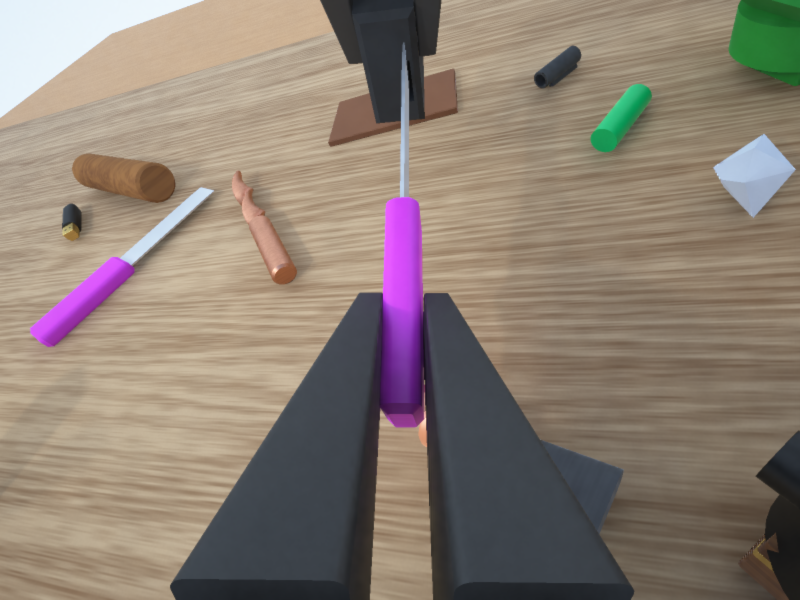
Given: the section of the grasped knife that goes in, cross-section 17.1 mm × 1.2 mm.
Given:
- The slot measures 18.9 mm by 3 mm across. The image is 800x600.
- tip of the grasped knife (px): (405, 63)
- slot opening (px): (408, 81)
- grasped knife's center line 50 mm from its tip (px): (405, 161)
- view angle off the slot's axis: 37°
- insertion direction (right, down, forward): [0.01, -0.89, 0.46]
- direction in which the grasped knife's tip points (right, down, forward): [0.01, -0.89, 0.46]
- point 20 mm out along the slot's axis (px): (408, 116)
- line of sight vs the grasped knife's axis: 35°
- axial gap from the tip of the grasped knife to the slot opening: 0.2 cm
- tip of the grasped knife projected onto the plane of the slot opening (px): (405, 59)
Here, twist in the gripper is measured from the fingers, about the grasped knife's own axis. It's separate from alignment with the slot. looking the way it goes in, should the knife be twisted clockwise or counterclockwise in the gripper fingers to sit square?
clockwise
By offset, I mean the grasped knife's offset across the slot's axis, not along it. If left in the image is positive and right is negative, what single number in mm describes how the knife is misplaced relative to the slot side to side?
+1 mm
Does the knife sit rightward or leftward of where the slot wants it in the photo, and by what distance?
Leftward, 1 mm
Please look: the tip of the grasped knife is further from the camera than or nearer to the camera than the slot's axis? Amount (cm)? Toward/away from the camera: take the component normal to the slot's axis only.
nearer, 1.0 cm
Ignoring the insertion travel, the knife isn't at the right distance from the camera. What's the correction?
Move it farther from the camera.
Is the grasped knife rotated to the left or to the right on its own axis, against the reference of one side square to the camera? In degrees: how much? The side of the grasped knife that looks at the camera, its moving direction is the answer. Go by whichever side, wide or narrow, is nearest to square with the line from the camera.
left, 6°
